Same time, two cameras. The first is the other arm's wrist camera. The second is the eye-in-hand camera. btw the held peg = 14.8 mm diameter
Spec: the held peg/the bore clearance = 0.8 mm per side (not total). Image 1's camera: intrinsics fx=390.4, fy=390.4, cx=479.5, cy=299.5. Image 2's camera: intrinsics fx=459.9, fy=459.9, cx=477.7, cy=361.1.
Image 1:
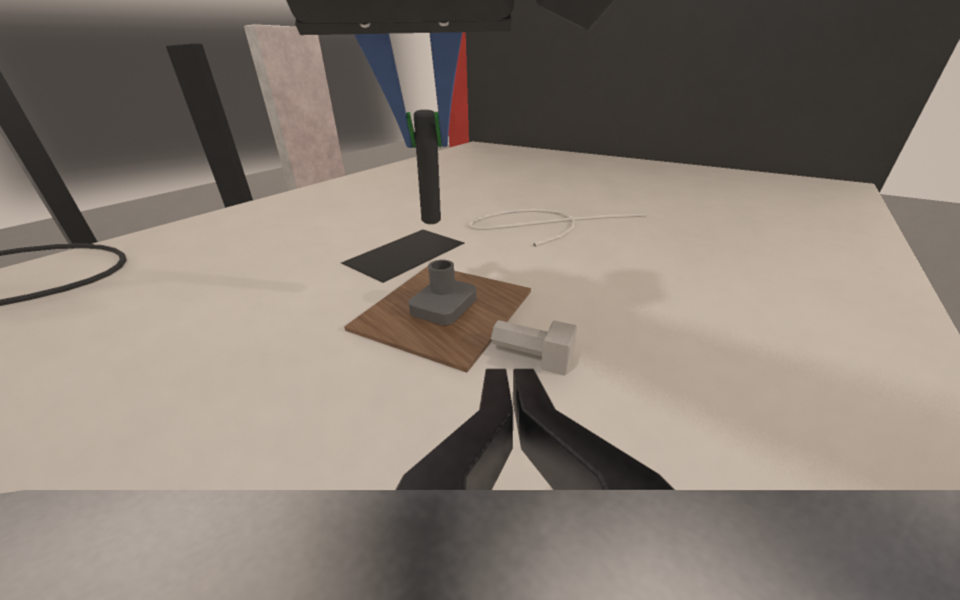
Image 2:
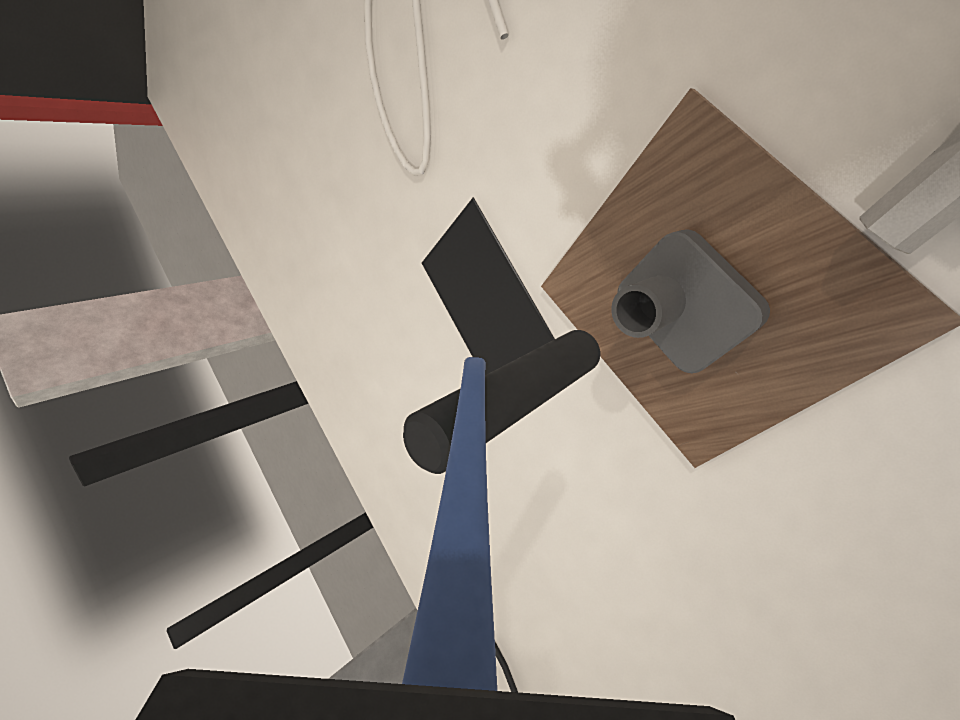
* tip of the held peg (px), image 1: [431, 221]
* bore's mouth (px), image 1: [441, 265]
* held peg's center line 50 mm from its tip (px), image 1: [427, 152]
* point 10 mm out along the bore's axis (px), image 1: [440, 253]
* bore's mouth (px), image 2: [635, 311]
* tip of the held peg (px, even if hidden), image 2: [581, 349]
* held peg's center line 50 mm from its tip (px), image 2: [492, 403]
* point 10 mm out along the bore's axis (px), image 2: [622, 317]
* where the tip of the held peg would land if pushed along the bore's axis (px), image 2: [635, 323]
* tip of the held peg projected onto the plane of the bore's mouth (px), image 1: [435, 265]
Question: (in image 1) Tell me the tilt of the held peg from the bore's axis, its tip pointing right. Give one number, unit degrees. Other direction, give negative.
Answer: -1
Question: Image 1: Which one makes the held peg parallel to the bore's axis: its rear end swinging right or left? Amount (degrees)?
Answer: left, 1°
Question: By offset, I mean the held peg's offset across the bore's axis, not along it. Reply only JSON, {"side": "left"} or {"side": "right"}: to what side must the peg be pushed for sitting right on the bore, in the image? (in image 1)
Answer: {"side": "right"}
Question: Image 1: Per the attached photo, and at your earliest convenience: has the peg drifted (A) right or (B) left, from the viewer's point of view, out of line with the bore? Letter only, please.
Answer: B
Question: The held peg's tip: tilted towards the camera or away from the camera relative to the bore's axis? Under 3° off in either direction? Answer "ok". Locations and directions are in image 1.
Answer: away
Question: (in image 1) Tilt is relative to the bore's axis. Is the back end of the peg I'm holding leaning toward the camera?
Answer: Yes.
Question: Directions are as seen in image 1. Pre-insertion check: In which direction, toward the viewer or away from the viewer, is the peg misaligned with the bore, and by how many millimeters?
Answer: Toward the viewer, 0.6 mm
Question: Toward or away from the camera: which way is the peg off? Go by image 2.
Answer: Away from the camera
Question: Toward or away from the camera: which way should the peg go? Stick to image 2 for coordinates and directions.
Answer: Toward the camera
